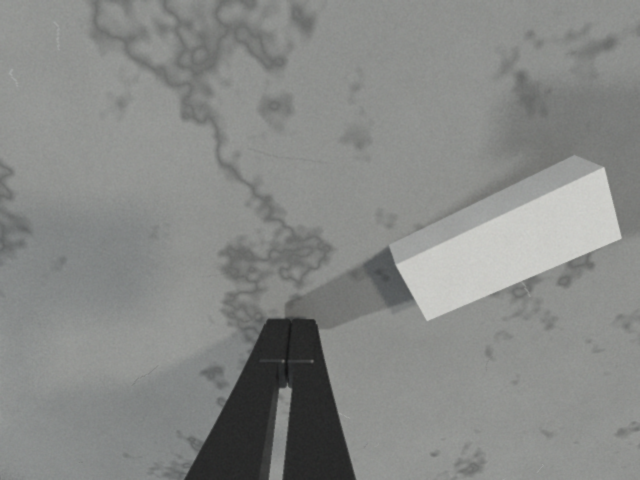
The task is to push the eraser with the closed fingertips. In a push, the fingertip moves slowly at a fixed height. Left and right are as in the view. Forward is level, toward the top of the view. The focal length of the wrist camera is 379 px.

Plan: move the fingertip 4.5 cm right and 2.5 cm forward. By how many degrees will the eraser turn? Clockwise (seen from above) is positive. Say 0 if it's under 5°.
0

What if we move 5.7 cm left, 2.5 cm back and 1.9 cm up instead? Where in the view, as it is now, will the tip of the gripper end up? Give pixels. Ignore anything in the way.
(121, 425)
